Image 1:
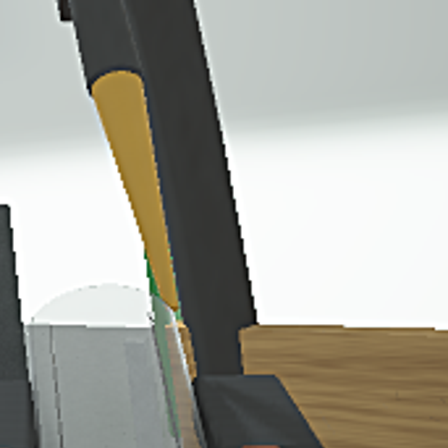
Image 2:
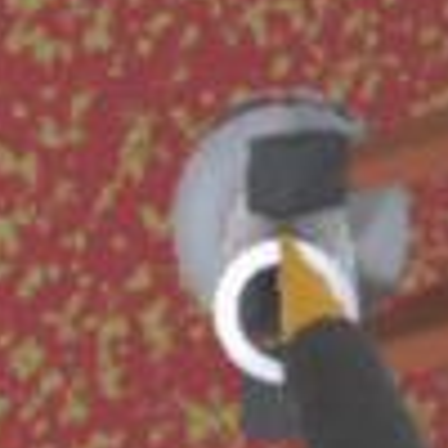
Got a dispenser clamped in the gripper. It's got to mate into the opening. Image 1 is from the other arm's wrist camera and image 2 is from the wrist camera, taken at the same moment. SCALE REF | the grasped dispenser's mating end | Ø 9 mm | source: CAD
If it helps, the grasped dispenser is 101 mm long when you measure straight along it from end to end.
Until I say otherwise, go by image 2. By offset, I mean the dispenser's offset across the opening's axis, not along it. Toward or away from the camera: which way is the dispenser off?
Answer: Toward the camera
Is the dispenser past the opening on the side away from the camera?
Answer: No
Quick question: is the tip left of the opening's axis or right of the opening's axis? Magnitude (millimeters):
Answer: 1 mm left
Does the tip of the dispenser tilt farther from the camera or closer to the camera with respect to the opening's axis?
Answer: closer
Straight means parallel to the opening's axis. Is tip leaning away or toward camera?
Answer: toward
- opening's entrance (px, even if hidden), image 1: (101, 326)
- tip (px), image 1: (172, 309)
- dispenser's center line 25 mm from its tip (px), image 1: (133, 156)
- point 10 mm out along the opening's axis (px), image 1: (90, 261)
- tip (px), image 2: (285, 241)
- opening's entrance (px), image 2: (286, 311)
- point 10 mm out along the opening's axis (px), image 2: (285, 338)
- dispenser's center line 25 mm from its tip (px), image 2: (310, 310)
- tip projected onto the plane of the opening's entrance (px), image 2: (285, 237)
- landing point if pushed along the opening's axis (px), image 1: (175, 323)
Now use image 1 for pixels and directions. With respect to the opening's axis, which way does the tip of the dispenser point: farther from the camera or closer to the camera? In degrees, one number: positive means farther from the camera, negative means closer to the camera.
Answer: +8
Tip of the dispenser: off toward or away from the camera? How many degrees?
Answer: Away, 8°
